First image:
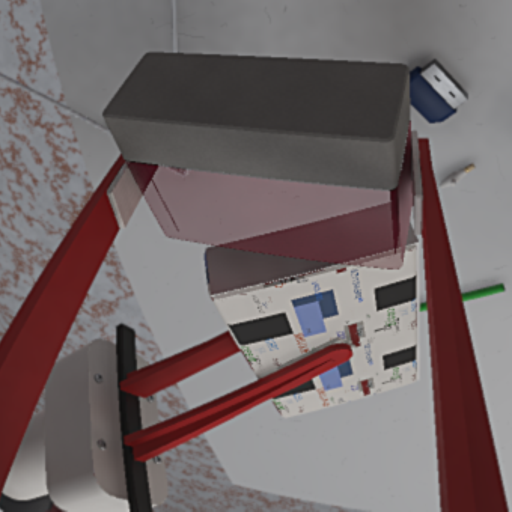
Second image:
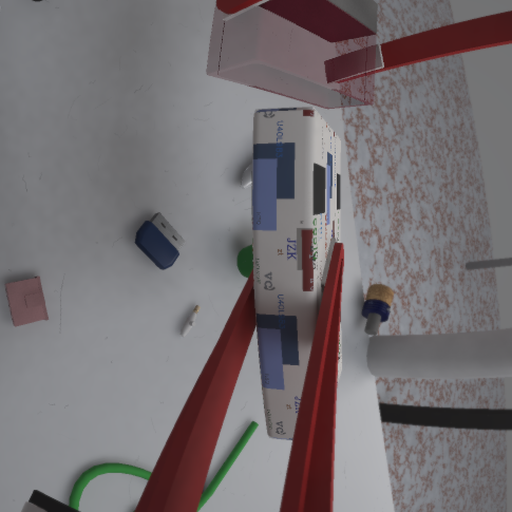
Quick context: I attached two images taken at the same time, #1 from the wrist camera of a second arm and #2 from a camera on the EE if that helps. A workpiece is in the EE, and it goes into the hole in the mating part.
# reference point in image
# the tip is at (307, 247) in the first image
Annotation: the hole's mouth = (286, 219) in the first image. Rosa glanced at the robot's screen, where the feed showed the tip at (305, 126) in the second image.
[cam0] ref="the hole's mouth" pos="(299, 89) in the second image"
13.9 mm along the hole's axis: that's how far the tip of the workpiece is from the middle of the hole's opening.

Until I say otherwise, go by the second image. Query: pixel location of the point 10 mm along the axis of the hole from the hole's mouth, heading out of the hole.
(298, 114)

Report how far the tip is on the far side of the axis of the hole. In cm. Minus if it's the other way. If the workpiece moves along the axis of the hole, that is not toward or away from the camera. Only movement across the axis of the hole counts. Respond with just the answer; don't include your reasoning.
0.3

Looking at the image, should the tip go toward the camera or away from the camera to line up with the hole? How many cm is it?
Toward, 0.3 cm

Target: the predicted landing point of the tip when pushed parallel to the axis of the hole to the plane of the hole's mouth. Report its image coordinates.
(307, 92)

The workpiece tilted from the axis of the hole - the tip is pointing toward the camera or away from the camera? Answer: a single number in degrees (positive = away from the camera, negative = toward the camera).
1.4

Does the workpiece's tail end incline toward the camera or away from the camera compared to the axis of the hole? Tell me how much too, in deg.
Toward, 1.4°

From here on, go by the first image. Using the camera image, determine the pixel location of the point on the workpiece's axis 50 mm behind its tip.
(327, 321)

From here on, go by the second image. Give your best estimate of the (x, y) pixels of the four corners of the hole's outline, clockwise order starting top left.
(213, 74), (257, 62), (367, 104), (328, 108)

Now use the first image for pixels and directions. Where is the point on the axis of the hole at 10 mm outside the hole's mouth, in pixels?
(292, 238)

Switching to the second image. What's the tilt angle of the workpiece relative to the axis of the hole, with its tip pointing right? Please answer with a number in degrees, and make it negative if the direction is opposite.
-1.3

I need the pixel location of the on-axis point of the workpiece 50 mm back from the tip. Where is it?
(304, 253)

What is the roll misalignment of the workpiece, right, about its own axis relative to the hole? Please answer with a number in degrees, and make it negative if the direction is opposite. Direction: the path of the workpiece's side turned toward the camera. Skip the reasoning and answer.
26.7

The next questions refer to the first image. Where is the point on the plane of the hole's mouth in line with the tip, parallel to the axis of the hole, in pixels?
(300, 221)

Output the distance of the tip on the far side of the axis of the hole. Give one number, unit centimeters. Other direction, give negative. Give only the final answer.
-0.2
